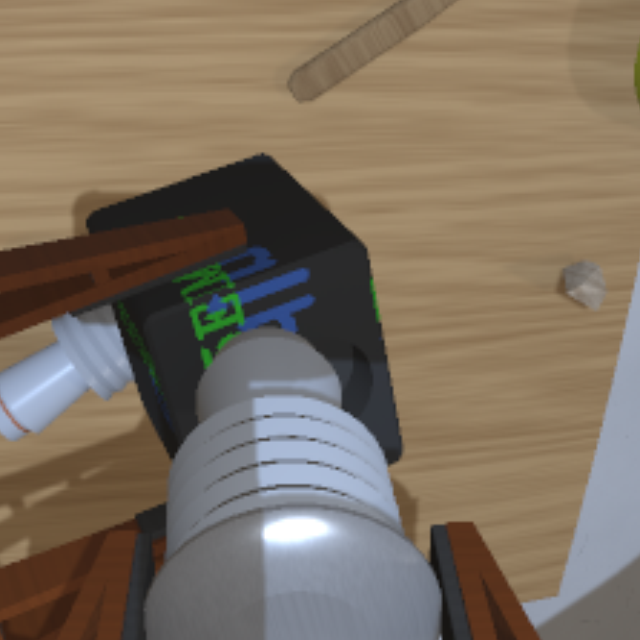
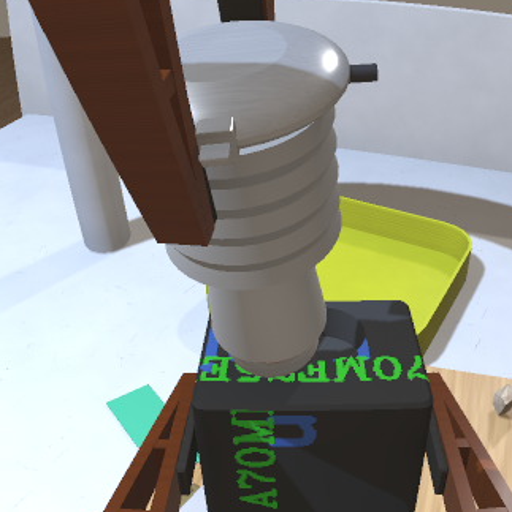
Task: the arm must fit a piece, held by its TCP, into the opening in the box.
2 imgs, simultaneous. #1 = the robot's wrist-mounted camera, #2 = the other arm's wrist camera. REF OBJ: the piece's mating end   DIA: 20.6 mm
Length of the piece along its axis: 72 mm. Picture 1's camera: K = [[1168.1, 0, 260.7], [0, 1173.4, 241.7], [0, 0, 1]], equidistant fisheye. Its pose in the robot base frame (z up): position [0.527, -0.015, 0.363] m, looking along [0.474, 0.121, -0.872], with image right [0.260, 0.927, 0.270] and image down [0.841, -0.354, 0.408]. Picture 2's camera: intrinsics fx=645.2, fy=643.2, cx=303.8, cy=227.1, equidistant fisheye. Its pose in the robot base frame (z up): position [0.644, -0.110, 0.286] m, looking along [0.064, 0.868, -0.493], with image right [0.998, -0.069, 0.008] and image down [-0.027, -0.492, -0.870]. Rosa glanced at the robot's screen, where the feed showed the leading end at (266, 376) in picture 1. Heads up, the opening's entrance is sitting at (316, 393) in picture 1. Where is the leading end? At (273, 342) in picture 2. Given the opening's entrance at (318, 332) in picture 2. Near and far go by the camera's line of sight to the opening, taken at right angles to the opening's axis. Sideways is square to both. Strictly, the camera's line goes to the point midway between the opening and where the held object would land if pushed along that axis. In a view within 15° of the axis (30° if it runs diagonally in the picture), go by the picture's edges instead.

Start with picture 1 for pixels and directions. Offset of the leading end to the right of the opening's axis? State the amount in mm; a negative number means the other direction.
-5.6
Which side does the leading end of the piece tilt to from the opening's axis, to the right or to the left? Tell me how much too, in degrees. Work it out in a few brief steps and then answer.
Leading end at (266, 376)
50 mm back along its center line: (284, 547)
If it were straight, that would be at (382, 540)
The difference has a component of 81.9 px to the left
At about 7.0 px/mm, that's 81.9 / 7.0 = 11.7 mm
Its rear end leans asin(11.7 / 50) = 14° that way, so its leading end points to the right
So: Right, 14°
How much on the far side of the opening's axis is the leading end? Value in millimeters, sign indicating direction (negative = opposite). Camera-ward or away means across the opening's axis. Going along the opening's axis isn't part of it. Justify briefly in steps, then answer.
Picture 1: leading end at (266, 376), opening at (316, 393)
Picture 2: leading end at (273, 342), opening at (318, 332)
Let g be the gap along the axis, d the offset away from picture 1's camera, and s the offset to the right in picture 1
s ≈ -5.6 mm
In picture 1 it looks -7.9 mm out along the axis: 0.61 g + 0.79 d + 0.02 s = -7.9
In picture 2 it looks -10.0 mm across the axis (right is positive): 0.94 d - 0.35 s = -10.0
Solving: g = 3.7 mm, d = -12.7 mm
So: -12.7
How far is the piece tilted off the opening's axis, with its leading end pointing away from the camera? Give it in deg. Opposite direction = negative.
10
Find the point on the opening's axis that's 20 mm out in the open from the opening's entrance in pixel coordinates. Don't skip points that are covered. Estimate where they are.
(359, 449)
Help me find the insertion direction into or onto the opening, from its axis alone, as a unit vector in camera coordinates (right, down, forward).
[-0.33, -0.38, 0.86]
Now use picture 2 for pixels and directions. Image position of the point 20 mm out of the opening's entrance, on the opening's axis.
(318, 260)
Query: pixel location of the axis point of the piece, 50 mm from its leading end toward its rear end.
(241, 164)
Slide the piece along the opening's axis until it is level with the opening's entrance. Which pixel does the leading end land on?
(274, 355)
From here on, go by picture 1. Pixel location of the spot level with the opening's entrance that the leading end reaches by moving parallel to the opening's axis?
(259, 366)
